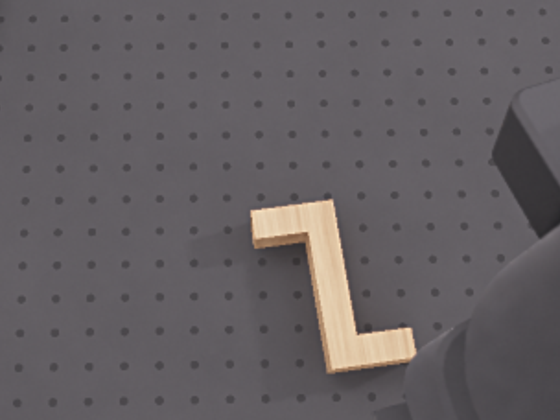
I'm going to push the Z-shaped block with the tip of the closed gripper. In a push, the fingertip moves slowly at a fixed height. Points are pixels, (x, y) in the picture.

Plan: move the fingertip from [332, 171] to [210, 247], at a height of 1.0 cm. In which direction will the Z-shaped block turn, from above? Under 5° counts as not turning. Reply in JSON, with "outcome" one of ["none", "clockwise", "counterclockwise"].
{"outcome": "counterclockwise"}

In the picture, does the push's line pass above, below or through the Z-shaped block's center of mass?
Above it

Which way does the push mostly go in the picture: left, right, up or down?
left
